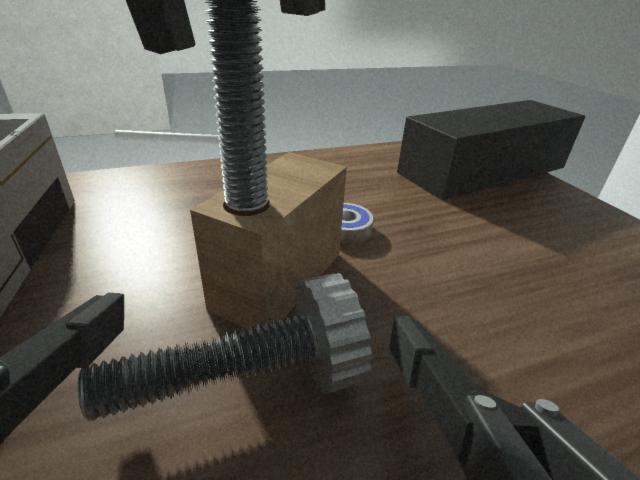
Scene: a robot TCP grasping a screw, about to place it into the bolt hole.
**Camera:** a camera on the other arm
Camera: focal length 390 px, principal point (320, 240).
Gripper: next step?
It's lined up and straight, so slide it straight in.

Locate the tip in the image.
(246, 201)

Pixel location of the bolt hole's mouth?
(246, 204)

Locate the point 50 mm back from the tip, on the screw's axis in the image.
(236, 53)

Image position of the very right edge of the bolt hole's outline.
(270, 203)

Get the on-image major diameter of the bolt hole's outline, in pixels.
47 px

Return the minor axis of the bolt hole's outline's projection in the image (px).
23 px

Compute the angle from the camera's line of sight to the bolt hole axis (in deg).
61°

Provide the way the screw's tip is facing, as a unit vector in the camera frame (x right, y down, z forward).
[-0.04, 0.83, 0.56]

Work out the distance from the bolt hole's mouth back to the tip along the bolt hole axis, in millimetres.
0.8 mm

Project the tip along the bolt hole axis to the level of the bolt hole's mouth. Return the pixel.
(247, 203)
